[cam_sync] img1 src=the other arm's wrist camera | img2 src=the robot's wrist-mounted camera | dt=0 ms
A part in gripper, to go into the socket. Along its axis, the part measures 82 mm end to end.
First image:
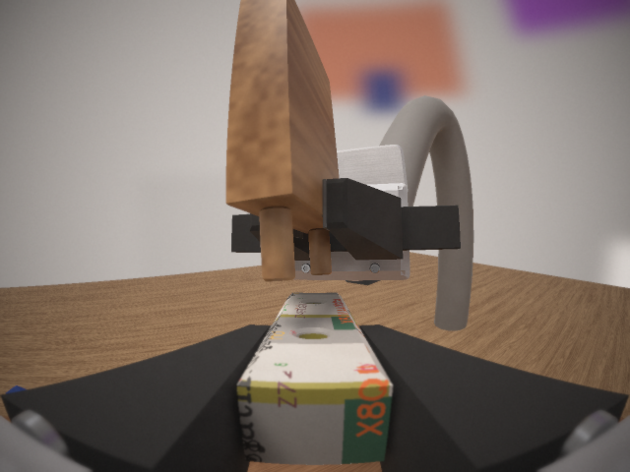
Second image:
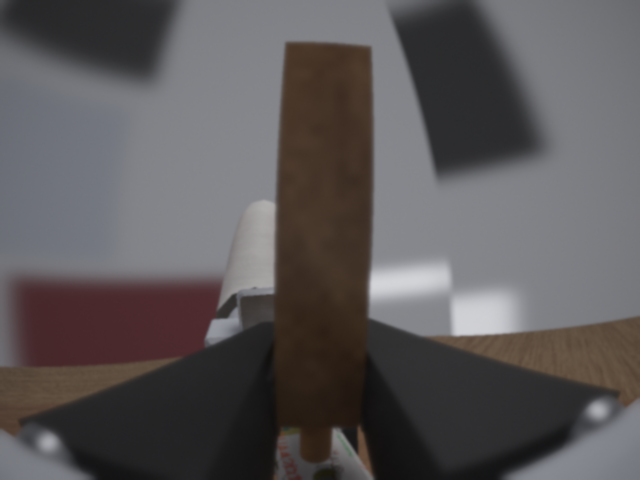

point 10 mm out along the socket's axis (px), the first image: [313, 277]
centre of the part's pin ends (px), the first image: [305, 277]

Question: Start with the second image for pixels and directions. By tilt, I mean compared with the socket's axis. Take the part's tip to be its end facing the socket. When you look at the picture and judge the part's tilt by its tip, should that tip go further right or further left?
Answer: The tip should go further right.

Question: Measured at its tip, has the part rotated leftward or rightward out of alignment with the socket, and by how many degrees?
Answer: Leftward, 4.4°
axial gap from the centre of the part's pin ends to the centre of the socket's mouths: 0.99 cm
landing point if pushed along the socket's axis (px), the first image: [305, 312]
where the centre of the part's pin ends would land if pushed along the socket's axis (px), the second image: [316, 435]

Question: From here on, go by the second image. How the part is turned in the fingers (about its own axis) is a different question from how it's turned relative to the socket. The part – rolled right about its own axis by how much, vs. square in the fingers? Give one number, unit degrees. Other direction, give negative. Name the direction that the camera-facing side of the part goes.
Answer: -0.1
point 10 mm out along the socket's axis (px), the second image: [304, 408]
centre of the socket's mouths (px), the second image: [307, 434]

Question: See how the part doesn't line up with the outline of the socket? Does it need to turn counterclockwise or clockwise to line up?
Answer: counterclockwise

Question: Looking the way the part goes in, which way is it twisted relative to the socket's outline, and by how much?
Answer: Clockwise, 15.1°
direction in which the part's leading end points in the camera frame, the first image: [0.06, 0.99, -0.13]
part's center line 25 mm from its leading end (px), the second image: [316, 329]
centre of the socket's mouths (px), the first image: [313, 313]
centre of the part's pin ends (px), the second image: [314, 409]

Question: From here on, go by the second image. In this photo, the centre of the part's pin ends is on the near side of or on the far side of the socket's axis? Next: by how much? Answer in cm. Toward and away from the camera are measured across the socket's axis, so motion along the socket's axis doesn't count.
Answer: 0.10 cm to the near side

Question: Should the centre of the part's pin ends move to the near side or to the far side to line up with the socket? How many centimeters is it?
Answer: 0.10 cm to the far side
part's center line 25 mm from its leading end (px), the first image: [299, 189]

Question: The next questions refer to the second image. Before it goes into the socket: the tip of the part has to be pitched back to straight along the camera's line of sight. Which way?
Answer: Toward the lens

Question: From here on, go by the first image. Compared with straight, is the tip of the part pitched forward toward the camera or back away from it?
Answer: The tip is pitched forward toward the camera.

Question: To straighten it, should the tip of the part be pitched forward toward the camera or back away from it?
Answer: The tip should be pitched back away from the camera.
